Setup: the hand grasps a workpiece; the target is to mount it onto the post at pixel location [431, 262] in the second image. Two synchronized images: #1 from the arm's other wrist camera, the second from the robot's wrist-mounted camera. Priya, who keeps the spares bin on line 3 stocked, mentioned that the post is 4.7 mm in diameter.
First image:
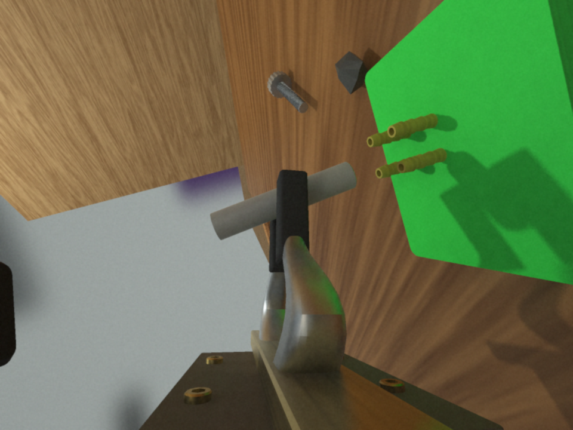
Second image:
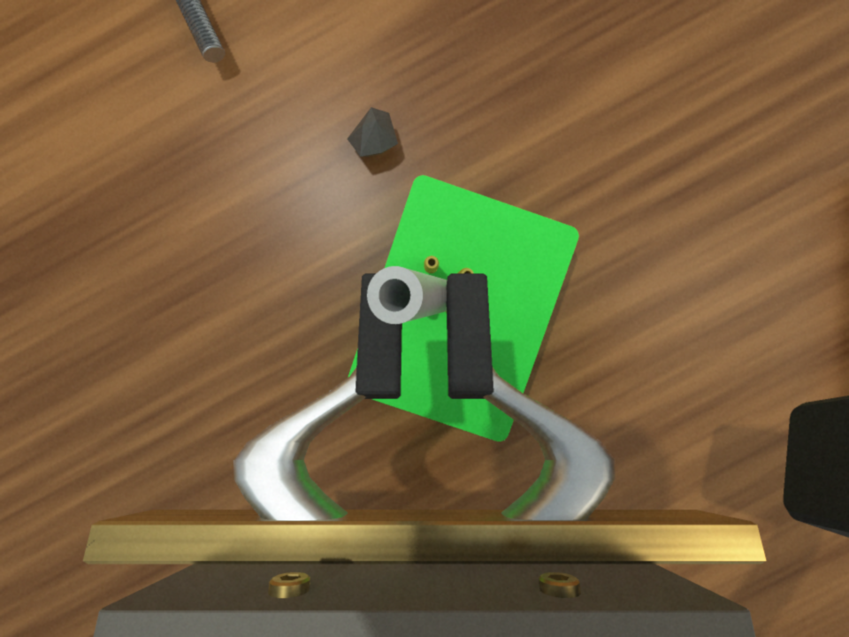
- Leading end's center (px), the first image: (350, 174)
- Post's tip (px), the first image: (370, 141)
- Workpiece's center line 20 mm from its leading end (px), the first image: (292, 197)
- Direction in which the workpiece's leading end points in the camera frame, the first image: [0.93, -0.36, 0.08]
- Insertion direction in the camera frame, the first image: [0.92, -0.30, 0.26]
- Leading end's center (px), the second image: (440, 295)
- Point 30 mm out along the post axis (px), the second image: (434, 249)
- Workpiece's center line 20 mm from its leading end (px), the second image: (426, 295)
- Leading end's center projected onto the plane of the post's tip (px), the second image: (438, 296)
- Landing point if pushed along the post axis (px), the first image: (386, 163)
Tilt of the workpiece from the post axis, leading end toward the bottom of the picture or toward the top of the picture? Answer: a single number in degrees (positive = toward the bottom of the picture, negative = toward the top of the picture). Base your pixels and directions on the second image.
0
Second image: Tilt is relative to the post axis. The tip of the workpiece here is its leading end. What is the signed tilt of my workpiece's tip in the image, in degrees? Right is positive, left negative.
11°
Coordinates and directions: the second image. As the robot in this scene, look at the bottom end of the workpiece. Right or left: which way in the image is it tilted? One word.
right
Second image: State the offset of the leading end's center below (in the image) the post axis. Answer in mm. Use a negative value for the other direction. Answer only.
10.2
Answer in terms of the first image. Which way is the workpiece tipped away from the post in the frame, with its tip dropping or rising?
rising
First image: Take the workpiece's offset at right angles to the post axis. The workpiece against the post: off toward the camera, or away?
toward the camera
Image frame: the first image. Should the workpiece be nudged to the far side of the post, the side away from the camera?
Yes
